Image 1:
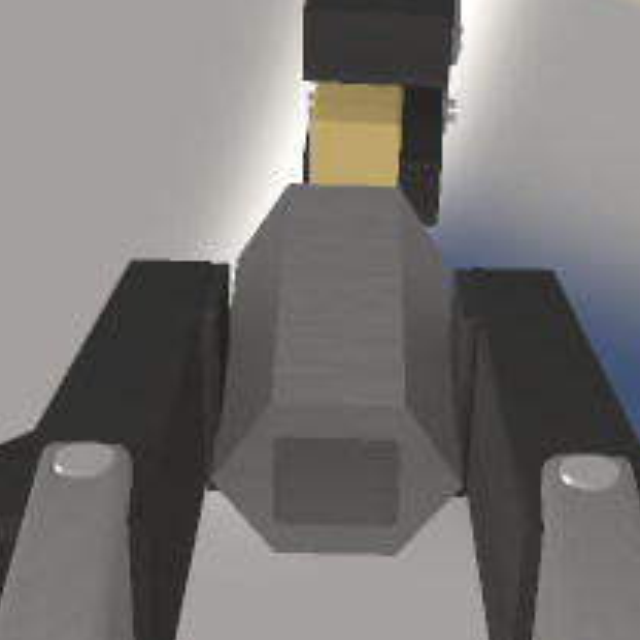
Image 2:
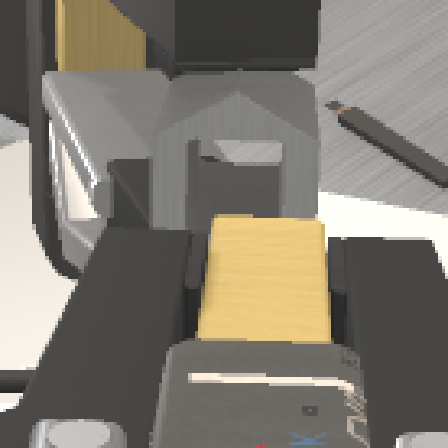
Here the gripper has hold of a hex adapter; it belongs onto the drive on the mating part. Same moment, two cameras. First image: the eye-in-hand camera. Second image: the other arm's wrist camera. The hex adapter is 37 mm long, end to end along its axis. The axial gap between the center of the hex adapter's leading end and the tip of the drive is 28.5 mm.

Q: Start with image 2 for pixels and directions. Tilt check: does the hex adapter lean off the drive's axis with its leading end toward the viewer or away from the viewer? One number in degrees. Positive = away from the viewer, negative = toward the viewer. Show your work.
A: Leading end at (234, 188)
30 mm back along its center line: (240, 134)
If it were straight, that would be at (241, 124)
The difference has a component of 9.9 px away from the viewer
At about 6.29 px/mm, that's 9.9 / 6.29 = 1.6 mm
Its rear end leans asin(1.6 / 30) = 3° that way, so its leading end points toward the viewer
Final answer: -3
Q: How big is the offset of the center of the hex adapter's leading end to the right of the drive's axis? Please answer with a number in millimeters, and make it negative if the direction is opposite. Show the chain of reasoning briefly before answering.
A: Leading end at (234, 188), drive at (266, 269)
Gap along the axis ≈ 28.5 mm
Pushed straight on, it lands at (226, 269)
Its miss has a component of 40.4 px to the left
Scale that way ≈ 8.69 px/mm
Offset = 40.4 / 8.69 = 4.6 mm
Final answer: -4.6
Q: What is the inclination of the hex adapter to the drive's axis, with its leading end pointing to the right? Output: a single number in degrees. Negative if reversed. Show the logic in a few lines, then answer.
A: Leading end at (234, 188)
30 mm back along its center line: (240, 134)
If it were straight, that would be at (241, 124)
The difference has a component of 0.2 px to the left
At about 6.51 px/mm, that's 0.2 / 6.51 = 0.0 mm
Its rear end leans asin(0.0 / 30) = 0° that way
Final answer: 0
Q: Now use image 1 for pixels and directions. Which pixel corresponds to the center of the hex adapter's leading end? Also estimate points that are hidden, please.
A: (342, 259)
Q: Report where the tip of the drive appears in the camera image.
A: (353, 161)
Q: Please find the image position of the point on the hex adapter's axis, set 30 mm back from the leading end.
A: (337, 433)
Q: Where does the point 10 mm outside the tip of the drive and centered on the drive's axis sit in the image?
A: (349, 203)
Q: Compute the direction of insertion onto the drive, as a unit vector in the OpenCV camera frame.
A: [0.07, -0.68, 0.73]
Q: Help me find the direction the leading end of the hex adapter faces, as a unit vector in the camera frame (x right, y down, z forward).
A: [0.01, -0.68, 0.73]
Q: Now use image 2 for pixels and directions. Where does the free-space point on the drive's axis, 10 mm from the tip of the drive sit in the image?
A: (267, 237)
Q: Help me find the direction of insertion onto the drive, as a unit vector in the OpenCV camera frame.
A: [0.00, 0.42, -0.91]
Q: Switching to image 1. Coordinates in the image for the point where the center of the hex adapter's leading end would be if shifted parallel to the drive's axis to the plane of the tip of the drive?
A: (355, 133)
